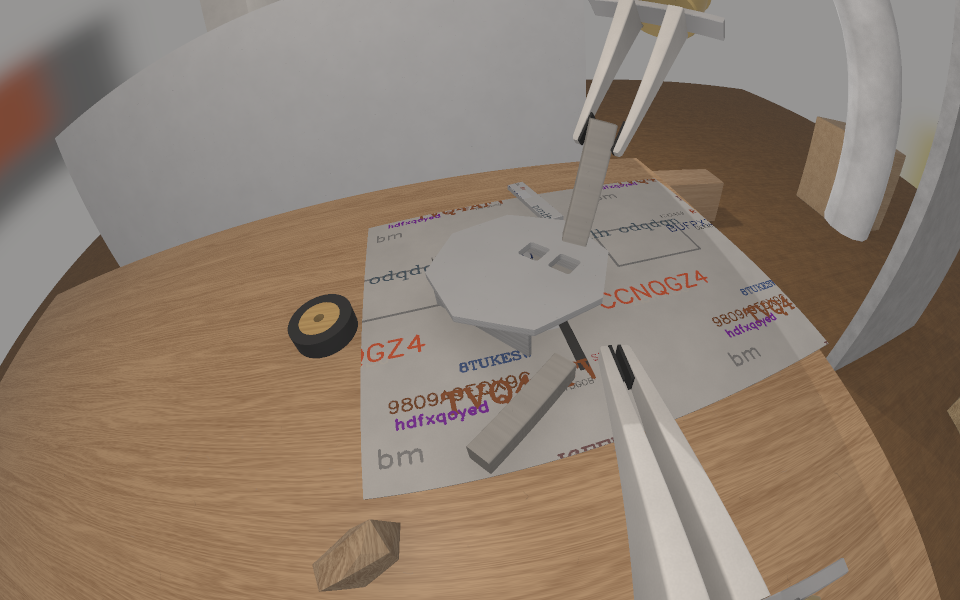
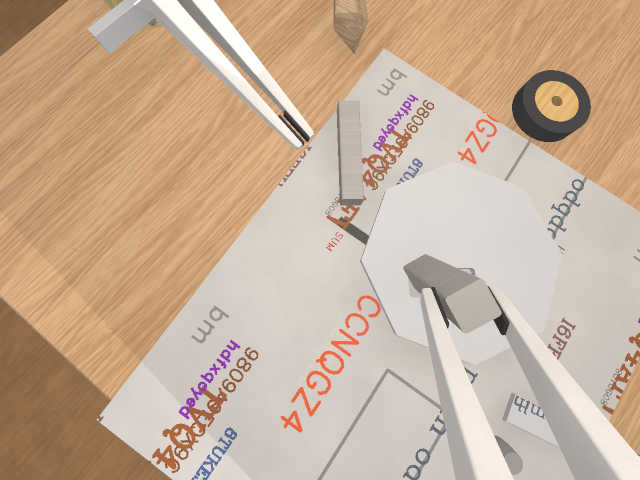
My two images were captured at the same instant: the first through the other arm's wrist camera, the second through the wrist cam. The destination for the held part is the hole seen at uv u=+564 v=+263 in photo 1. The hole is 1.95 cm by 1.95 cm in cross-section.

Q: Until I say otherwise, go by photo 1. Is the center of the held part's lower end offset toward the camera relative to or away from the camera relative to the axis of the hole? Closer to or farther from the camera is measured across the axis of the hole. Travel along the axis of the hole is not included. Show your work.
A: Photo 1: tip at (574, 239), hole at (564, 263)
Photo 2: tip at (421, 271), hole at (422, 283)
Let g be the gap along the axis, d the offset away from photo 1's camera, and s the offset to the right in photo 1
s ≈ 6.1 mm
In photo 1 it looks 17.1 mm out along the axis: 0.8 g + 0.61 d - 0.01 s = 17.1
In photo 2 it looks -6.8 mm across the axis (down is positive): 0.96 d + 0.28 s = -6.8
Solving: g = 28.2 mm, d = -8.9 mm
So: Toward
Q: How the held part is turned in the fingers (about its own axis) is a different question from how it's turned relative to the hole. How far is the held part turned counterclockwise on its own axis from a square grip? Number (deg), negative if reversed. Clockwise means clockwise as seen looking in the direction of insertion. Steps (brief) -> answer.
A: Across its tip, its midline runs from (562, 236) to (586, 242)
Square in the fingers, that would run from (563, 234) to (584, 244)
So it's rolled about 28° counterclockwise
So: 28
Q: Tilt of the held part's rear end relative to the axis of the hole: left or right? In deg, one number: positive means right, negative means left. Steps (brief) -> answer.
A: Tip at (574, 239)
50 mm back along its center line: (591, 170)
If it were straight, that would be at (576, 173)
The difference has a component of 15.8 px right
At about 1.57 px/mm, that's 15.8 / 1.57 = 10.1 mm
Its rear end leans asin(10.1 / 50) = 12° that way, so its tip points left
So: 12
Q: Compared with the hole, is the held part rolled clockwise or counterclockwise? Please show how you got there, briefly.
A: Across its tip, its midline runs from (562, 236) to (586, 242)
Matched to the hole, that would run from (563, 234) to (584, 244)
So it's rolled about 28° counterclockwise
So: Counterclockwise
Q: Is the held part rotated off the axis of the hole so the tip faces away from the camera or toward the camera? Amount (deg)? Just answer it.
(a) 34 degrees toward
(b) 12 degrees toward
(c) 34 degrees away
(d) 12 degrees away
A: b
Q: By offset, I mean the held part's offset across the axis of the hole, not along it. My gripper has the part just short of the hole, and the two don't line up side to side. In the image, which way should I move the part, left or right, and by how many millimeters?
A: Left, 6.1 mm
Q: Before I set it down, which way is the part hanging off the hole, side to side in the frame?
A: Right
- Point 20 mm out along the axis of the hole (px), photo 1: (565, 241)
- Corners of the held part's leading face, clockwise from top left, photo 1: (562, 232), (585, 237), (586, 247), (561, 241)
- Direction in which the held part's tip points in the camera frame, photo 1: [-0.14, 0.83, 0.55]
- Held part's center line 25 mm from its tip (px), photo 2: (432, 279)
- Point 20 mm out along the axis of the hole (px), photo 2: (432, 280)
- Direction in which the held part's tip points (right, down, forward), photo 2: [0.02, -0.08, 1.00]
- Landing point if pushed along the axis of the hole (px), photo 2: (408, 276)
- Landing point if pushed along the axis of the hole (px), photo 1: (572, 271)
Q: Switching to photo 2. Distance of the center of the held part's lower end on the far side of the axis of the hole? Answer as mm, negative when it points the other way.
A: -8.0
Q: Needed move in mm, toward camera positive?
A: -8.0 mm
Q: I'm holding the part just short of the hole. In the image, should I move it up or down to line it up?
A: down
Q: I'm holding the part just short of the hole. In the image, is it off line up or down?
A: up
